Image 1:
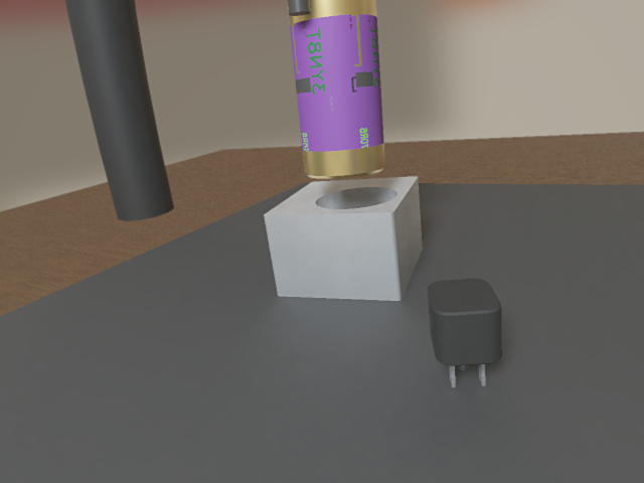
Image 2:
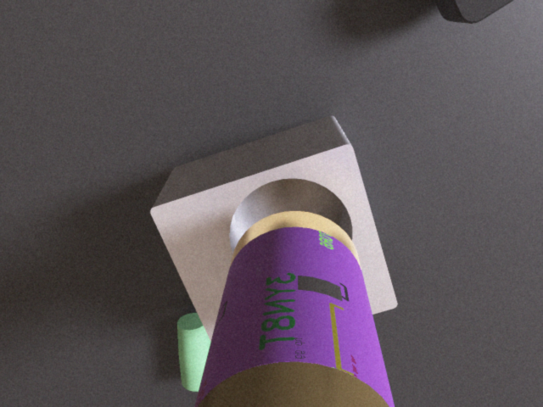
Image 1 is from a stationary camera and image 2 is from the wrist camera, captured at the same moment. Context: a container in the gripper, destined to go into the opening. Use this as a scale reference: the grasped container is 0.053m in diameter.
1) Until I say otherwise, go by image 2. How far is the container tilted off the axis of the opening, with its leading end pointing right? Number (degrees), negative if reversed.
3

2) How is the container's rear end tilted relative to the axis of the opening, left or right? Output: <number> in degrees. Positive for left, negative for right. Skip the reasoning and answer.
3

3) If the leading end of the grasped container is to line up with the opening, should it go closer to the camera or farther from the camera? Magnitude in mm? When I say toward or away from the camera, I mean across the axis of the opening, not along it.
closer, 6.1 mm

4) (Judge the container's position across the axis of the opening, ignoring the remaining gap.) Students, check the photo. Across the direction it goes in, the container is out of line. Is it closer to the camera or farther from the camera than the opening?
Farther
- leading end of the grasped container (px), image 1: (345, 172)
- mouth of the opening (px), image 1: (356, 197)
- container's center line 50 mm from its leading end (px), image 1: (338, 93)
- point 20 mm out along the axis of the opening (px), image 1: (352, 167)
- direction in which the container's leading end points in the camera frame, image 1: [0.09, 0.96, 0.28]
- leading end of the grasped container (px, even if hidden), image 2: (295, 267)
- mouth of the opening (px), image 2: (291, 236)
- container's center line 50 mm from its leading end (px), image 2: (294, 343)
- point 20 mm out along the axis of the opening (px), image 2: (293, 257)
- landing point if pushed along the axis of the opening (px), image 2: (293, 248)
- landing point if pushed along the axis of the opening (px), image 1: (347, 197)

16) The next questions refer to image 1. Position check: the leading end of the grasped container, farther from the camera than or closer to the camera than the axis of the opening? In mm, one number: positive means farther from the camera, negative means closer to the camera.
2.9

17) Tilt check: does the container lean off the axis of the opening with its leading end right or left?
left

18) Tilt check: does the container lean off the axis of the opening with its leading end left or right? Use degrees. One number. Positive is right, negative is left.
-2

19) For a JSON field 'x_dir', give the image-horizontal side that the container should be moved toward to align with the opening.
right
